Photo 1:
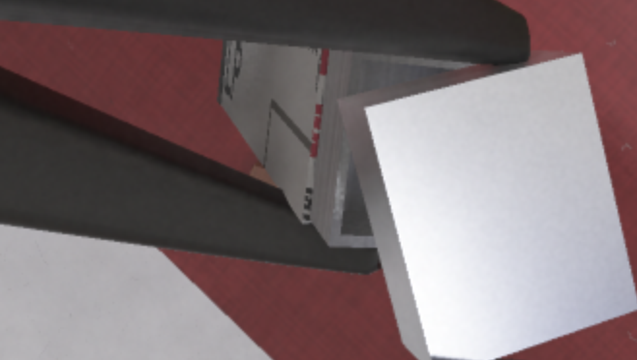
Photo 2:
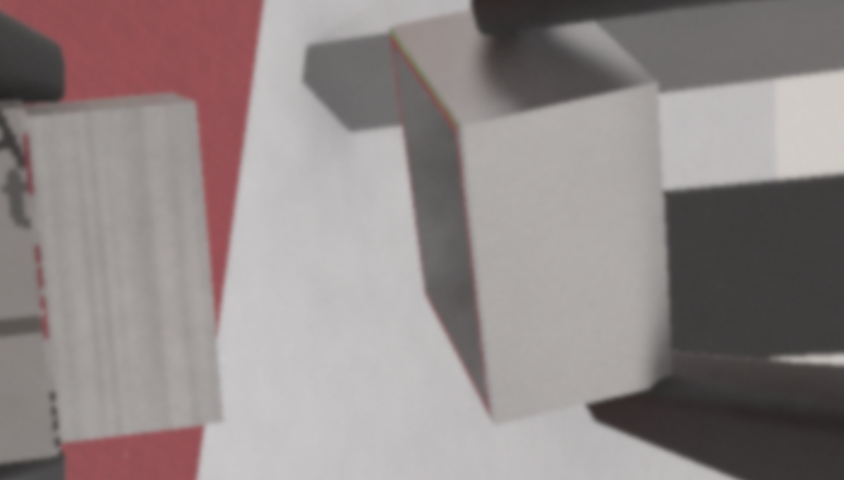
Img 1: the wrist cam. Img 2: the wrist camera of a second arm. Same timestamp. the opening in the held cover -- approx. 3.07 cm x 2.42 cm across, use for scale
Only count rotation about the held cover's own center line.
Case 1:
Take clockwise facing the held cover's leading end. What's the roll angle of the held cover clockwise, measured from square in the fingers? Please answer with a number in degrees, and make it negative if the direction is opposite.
15
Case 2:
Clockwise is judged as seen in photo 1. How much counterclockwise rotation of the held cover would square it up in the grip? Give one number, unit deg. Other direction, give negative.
-15
